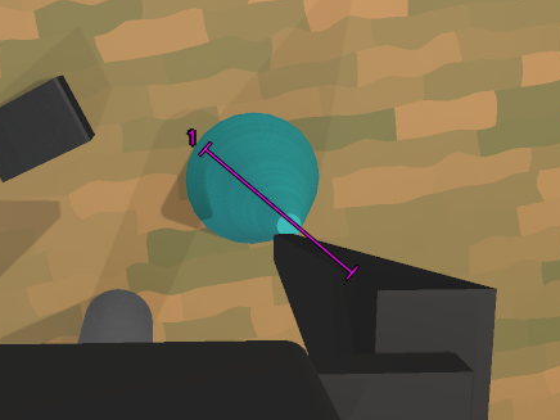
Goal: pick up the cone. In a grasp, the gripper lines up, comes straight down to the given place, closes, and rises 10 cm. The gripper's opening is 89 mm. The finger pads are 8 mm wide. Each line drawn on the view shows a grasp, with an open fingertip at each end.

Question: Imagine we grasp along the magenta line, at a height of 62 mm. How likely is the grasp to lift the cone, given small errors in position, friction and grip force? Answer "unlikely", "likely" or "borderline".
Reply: likely
